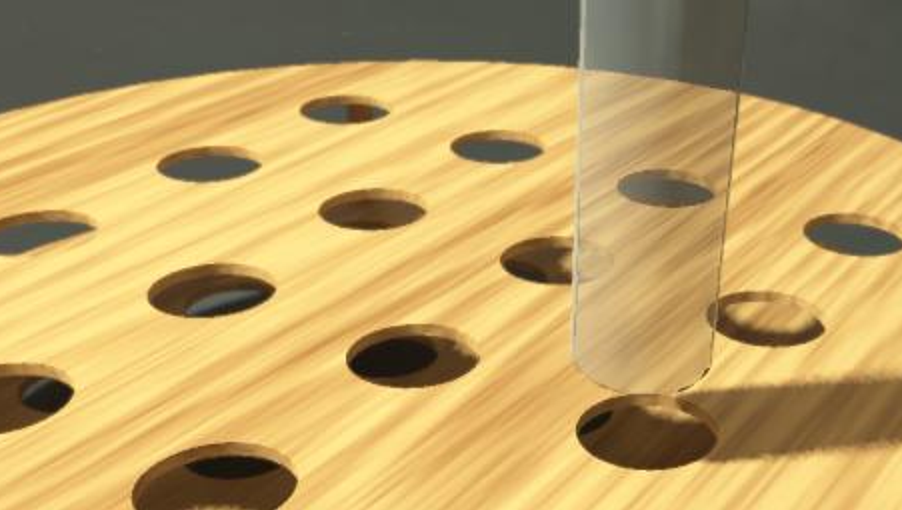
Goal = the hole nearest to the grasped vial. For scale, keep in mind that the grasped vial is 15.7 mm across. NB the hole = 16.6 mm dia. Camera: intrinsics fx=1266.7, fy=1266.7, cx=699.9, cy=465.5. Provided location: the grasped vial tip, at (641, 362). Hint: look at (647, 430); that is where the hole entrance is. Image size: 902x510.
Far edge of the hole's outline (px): (648, 393)
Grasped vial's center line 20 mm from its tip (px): (652, 193)
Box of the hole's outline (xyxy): [575, 393, 718, 470]
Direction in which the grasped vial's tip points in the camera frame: [-0.09, 0.82, 0.57]
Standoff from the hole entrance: 9 mm
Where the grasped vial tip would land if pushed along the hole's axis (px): (638, 433)
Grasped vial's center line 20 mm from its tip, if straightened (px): (646, 191)

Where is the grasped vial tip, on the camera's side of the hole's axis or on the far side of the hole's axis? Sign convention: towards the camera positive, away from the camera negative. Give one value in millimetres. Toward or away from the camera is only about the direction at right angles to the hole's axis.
1

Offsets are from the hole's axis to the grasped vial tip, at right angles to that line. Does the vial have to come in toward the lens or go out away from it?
out

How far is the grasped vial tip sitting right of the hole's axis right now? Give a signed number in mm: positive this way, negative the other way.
-1

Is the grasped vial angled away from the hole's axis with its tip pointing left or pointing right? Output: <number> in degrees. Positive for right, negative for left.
-2

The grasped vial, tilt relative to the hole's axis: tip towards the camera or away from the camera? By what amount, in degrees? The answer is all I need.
Away, 1°
